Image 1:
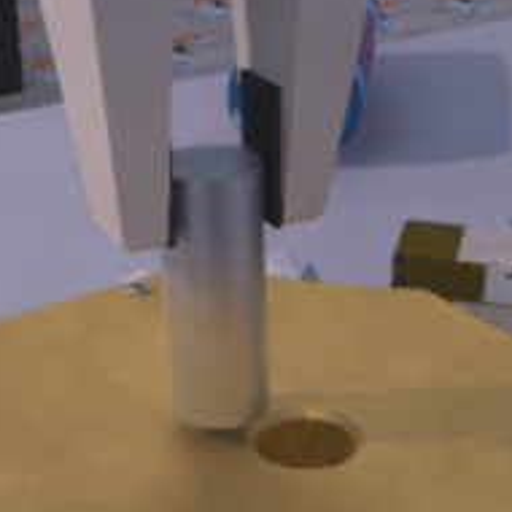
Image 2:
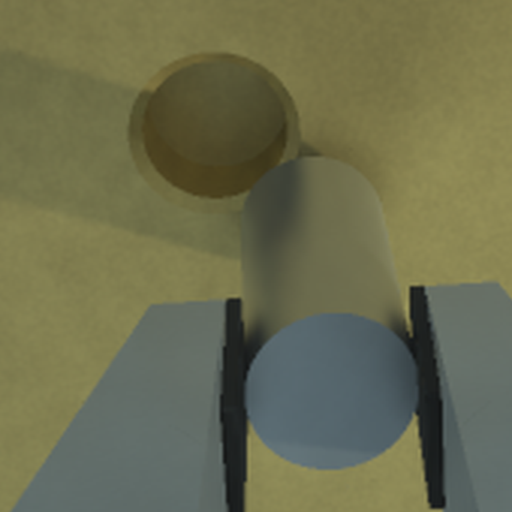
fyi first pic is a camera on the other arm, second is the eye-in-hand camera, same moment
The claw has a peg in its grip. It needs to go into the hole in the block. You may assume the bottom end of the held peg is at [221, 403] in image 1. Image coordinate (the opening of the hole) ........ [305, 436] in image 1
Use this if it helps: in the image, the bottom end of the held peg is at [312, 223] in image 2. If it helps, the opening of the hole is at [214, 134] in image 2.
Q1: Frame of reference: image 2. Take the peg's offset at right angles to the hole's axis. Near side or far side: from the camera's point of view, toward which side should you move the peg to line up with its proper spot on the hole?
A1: Near side
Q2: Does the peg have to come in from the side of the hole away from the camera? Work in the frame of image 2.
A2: Yes
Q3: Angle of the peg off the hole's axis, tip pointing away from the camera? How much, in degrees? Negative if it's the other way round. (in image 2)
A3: -2
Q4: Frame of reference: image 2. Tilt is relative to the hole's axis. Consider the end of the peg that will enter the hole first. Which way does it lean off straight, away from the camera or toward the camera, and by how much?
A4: Toward the camera, 2°
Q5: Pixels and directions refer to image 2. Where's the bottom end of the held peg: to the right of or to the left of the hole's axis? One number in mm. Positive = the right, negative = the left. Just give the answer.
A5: 11.0
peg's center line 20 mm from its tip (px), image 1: [215, 289]
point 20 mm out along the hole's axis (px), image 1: [309, 324]
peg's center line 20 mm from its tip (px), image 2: [321, 298]
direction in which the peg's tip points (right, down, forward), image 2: [-0.16, -0.30, 0.94]
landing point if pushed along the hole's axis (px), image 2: [312, 213]
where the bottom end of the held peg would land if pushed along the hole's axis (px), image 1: [221, 421]
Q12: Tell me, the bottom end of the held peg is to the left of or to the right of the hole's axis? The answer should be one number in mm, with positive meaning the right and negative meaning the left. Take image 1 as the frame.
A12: -13.5
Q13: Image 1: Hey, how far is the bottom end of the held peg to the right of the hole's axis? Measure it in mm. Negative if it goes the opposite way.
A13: -13.5
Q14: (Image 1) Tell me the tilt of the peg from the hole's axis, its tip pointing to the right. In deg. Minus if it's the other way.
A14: 3
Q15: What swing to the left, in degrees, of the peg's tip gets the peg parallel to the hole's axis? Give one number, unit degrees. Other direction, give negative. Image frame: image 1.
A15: 3
